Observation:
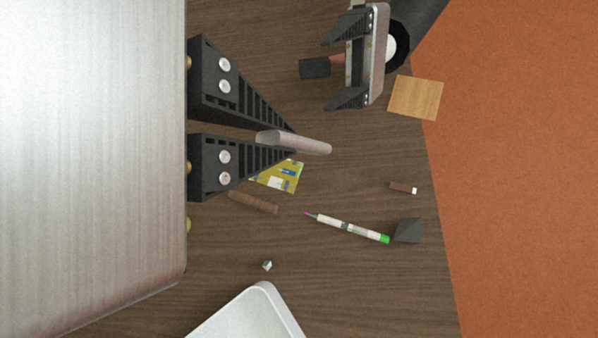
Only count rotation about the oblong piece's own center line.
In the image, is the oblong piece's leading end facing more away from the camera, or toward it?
away
